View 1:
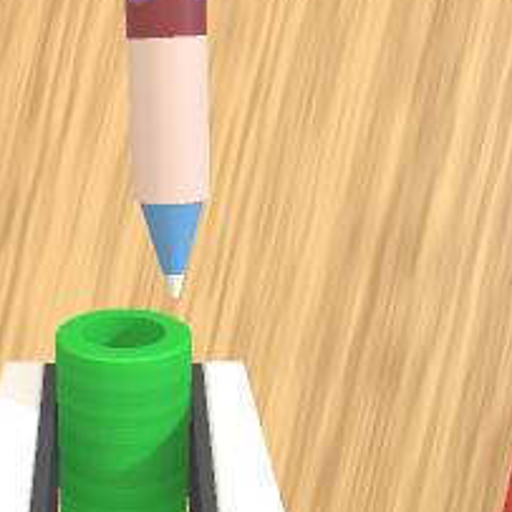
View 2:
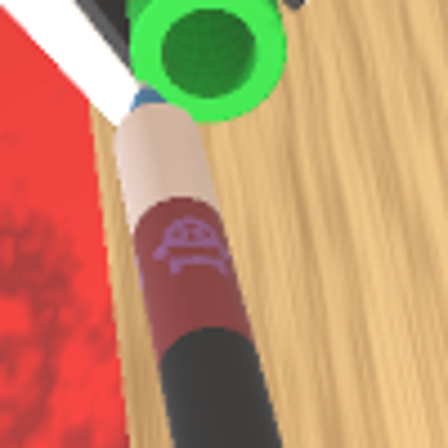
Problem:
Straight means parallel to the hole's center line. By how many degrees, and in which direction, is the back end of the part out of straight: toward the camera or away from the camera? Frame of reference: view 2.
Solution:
2°, away from the camera
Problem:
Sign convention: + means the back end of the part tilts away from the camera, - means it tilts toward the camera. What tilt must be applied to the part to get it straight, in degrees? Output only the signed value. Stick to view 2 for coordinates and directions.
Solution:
-2
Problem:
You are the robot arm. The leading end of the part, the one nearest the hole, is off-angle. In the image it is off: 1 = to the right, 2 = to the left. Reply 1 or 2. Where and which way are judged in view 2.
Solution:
2
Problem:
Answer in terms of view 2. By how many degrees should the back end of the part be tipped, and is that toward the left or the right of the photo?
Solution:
5°, toward the left.
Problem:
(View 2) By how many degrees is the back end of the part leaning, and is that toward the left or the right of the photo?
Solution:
5°, toward the right.
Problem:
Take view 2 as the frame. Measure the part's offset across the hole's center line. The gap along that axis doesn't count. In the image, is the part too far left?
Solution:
Yes
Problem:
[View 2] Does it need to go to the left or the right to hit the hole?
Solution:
right
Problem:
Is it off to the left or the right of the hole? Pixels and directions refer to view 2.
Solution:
left
